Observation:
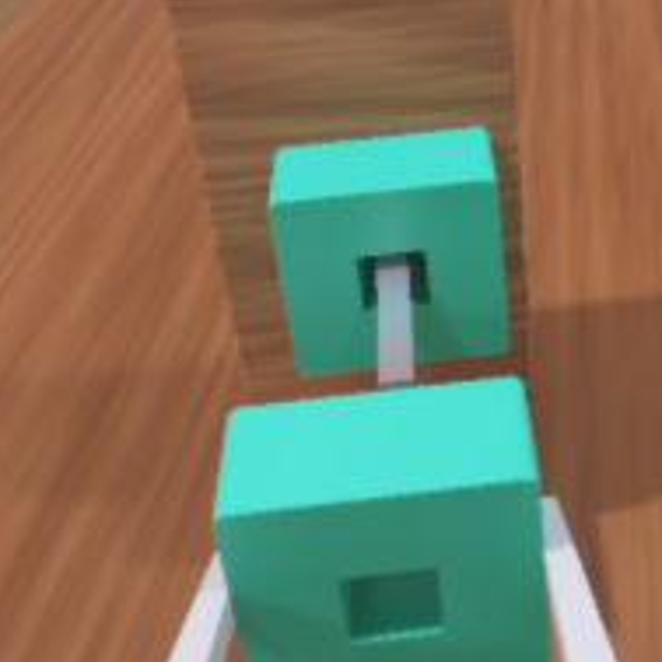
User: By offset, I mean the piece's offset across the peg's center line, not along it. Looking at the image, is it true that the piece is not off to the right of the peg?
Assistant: Yes
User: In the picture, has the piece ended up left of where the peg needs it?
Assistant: Yes
